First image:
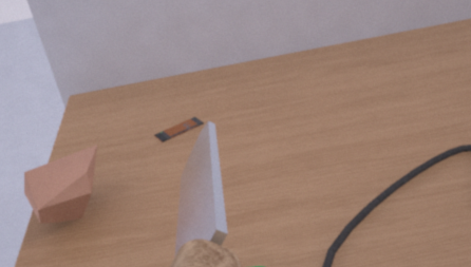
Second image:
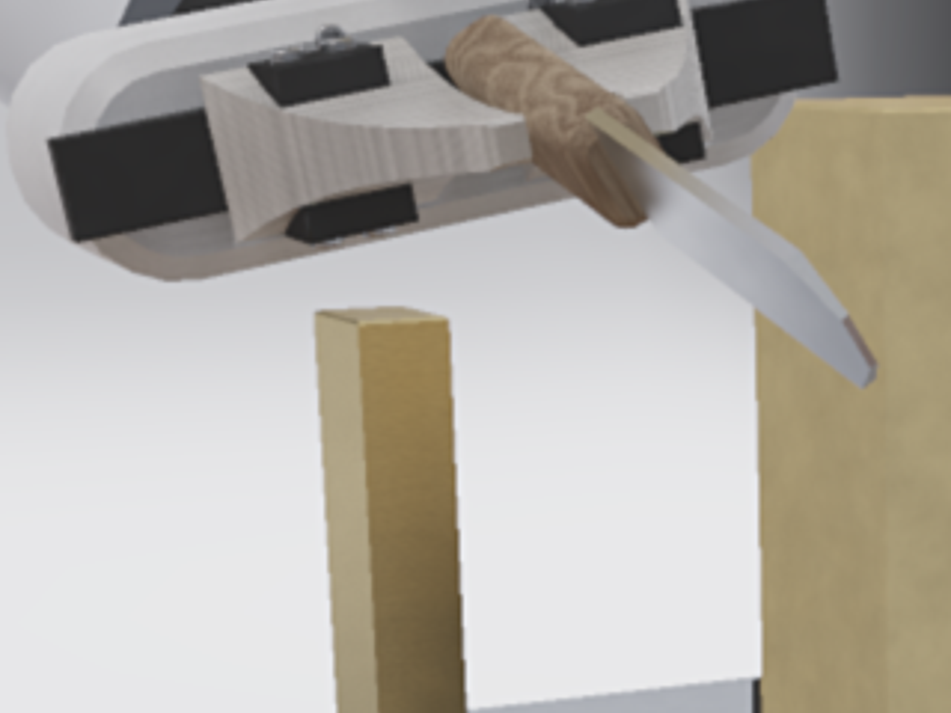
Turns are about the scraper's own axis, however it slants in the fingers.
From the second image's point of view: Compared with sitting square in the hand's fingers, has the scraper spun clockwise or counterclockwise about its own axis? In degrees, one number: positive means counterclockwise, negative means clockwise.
+25
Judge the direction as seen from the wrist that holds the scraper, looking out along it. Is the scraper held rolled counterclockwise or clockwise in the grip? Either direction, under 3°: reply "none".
Clockwise
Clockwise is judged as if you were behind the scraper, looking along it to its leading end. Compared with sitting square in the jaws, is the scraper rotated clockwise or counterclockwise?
Clockwise
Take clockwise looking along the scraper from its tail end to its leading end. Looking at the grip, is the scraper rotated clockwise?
Yes
